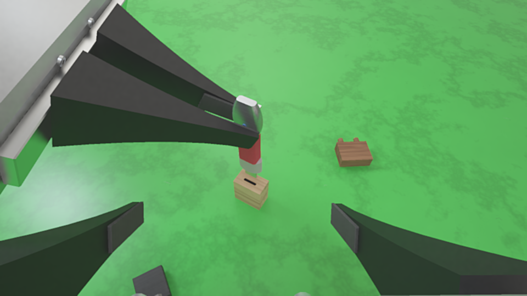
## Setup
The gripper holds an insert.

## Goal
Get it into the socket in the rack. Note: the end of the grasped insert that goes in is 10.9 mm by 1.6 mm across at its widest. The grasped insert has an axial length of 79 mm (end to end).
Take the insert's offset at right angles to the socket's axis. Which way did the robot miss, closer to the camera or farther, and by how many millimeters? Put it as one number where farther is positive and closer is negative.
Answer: -2 mm
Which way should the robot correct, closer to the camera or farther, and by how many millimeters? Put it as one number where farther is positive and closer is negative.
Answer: +2 mm
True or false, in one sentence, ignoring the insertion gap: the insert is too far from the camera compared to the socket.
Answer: False, it is not too far from the camera.
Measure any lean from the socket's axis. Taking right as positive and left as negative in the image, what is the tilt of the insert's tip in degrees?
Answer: 2°
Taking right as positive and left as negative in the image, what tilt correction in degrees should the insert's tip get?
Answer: -2°
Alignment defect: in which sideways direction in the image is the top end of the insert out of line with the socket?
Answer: Left
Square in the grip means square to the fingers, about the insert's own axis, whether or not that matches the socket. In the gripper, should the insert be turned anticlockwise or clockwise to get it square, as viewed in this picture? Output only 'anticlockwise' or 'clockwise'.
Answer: anticlockwise
